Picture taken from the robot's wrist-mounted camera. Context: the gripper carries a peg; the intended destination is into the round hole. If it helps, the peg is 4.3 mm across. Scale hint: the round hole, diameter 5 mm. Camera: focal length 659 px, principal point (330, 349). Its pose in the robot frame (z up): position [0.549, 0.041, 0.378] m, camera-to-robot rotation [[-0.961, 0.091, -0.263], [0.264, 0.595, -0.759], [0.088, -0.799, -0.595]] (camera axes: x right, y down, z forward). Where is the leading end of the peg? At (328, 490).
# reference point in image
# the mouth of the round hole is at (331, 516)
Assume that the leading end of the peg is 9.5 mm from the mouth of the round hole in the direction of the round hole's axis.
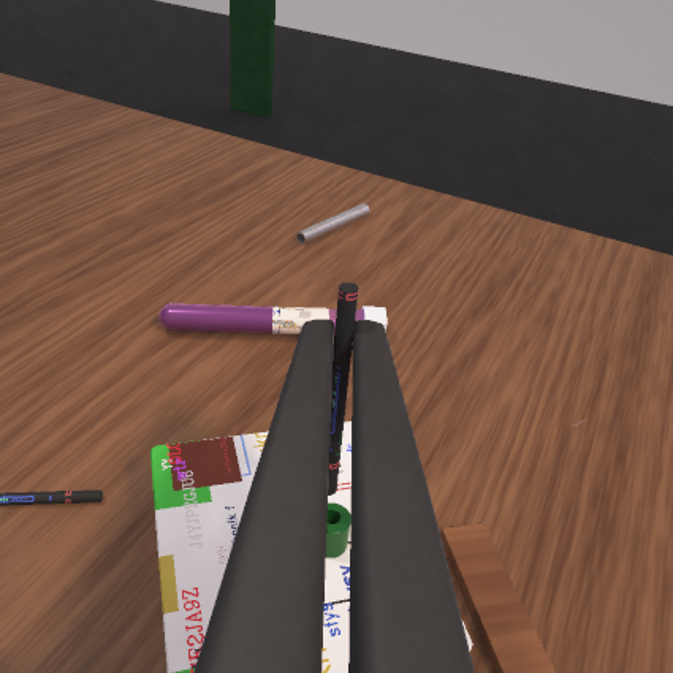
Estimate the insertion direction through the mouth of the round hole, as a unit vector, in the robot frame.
[0.00, 0.00, -1.00]

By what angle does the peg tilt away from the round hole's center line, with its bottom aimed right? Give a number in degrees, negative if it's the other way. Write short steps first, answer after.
Bottom at (328, 490)
50 mm back along its center line: (343, 335)
If it were straight, that would be at (347, 342)
The difference has a component of 4.5 px left
At about 4.38 px/mm, that's 4.5 / 4.38 = 1.0 mm
Its tail end leans asin(1.0 / 50) = 1° that way, so its bottom points right
=> 1

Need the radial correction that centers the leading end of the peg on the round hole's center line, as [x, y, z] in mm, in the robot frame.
[-1.3, 1.7, 0.0]

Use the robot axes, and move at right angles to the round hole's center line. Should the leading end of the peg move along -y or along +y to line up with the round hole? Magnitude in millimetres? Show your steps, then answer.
Move right ≈ 1.8 mm, along [-0.93, 0.36, 0.00]
Move farther from the camera ≈ -1.1 mm, along [-0.36, -0.93, 0.00]
y: 1.8 × 0.36 + -1.1 × -0.93 = 1.7 mm
=> +y, 1.7 mm

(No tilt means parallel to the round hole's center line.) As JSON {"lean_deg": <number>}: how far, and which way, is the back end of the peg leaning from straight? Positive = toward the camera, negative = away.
{"lean_deg": -3}

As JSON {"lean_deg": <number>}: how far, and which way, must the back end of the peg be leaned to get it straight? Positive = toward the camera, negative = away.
{"lean_deg": 3}

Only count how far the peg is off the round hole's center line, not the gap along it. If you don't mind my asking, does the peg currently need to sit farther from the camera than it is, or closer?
closer

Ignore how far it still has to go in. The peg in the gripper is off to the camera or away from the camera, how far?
Away from the camera, 1.1 mm.
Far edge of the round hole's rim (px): (332, 509)
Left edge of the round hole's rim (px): (323, 515)
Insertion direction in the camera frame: [-0.09, 0.80, 0.60]
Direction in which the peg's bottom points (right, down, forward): [-0.07, 0.83, 0.56]
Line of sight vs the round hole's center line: 39°
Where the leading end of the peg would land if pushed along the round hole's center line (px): (325, 513)
